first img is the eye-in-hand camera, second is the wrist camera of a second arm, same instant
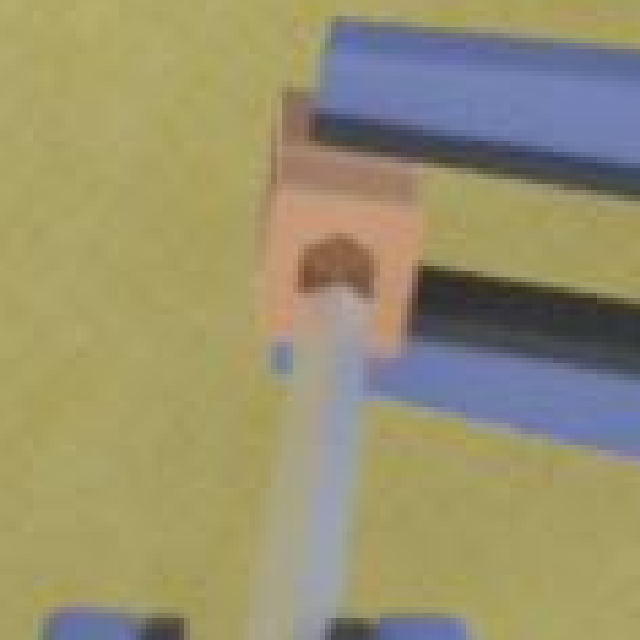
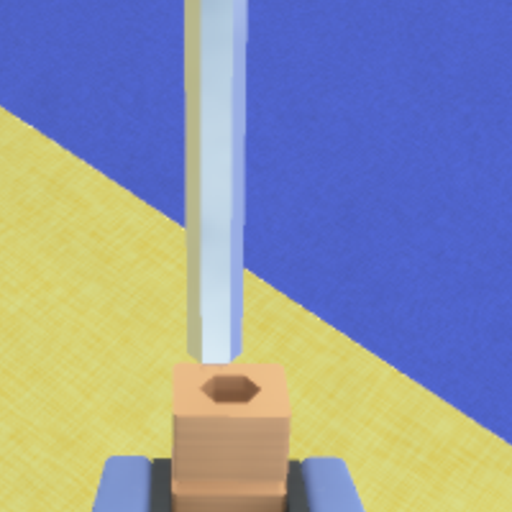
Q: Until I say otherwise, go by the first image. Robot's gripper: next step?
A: Swing the held Allen key's tail end 4° right, pivoting on its tip. Move the held Allen key 1.6 mm to the near side. Then guide it straight in.
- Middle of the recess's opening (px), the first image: (337, 273)
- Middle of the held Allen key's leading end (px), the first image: (335, 316)
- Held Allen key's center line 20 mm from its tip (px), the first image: (316, 452)
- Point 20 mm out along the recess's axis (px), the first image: (340, 398)
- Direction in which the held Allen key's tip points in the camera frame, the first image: [0.09, -0.41, 0.91]
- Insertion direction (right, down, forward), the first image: [0.03, -0.40, 0.92]
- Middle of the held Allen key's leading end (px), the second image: (214, 355)
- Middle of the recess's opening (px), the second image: (230, 388)
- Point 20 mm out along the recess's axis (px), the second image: (238, 188)
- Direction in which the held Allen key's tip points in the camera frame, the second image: [0.00, 0.91, 0.41]
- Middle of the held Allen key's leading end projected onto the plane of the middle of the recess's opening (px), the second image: (213, 389)
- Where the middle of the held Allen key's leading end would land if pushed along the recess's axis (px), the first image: (335, 295)
